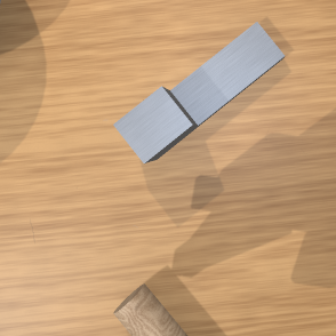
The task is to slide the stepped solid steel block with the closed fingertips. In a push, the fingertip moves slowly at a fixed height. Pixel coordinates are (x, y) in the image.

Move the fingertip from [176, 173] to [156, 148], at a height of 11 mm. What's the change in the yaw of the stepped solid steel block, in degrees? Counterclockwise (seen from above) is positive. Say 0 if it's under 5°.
-17
